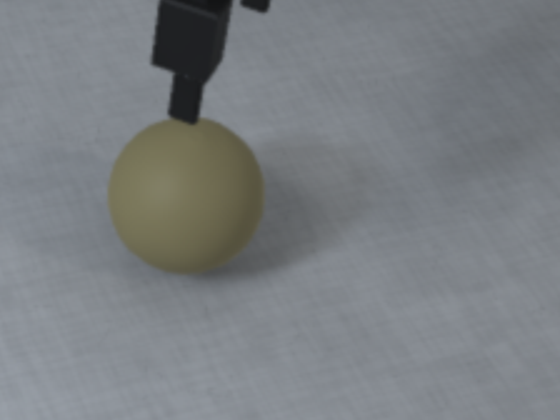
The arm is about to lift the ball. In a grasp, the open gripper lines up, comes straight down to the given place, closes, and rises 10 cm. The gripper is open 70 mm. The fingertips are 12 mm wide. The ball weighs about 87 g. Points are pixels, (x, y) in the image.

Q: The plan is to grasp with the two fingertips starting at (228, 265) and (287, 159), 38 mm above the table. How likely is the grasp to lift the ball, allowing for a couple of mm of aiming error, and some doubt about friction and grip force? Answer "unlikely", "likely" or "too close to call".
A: unlikely
